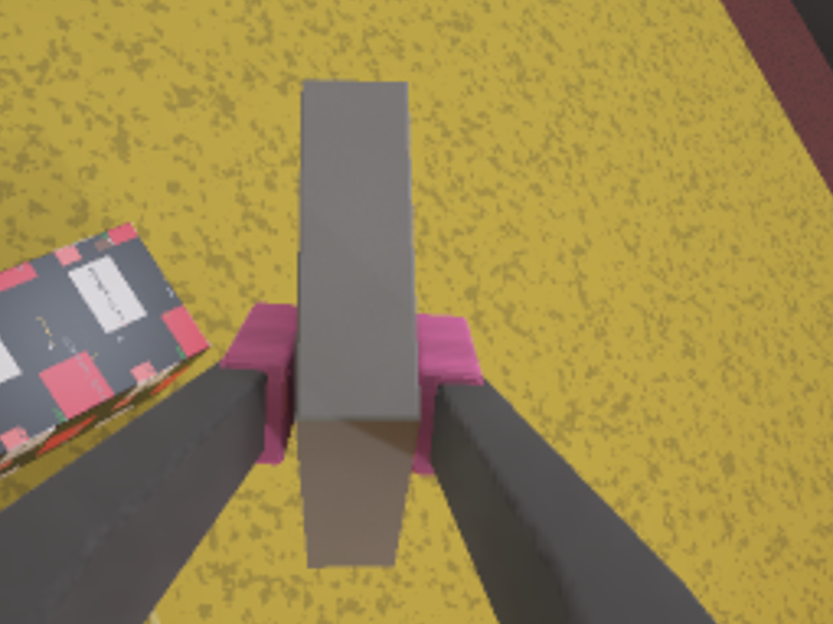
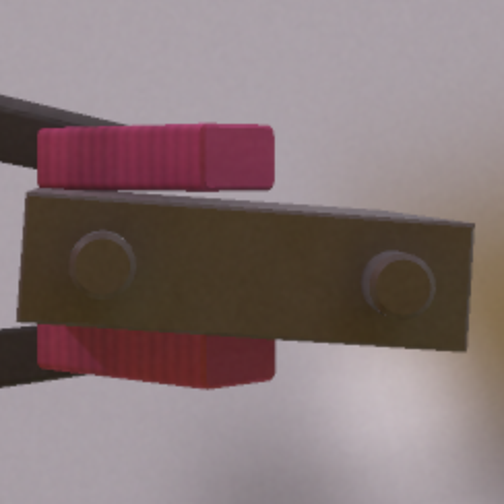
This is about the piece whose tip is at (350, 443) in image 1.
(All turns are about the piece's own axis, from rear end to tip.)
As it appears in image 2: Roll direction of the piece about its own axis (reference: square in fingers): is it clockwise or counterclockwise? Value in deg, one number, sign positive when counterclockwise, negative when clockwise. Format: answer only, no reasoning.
-4

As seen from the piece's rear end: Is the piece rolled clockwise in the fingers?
no

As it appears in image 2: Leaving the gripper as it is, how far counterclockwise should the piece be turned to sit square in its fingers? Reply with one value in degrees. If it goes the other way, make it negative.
4

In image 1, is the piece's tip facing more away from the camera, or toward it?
away

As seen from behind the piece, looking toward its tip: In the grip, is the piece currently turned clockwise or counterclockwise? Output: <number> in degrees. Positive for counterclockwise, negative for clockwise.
4
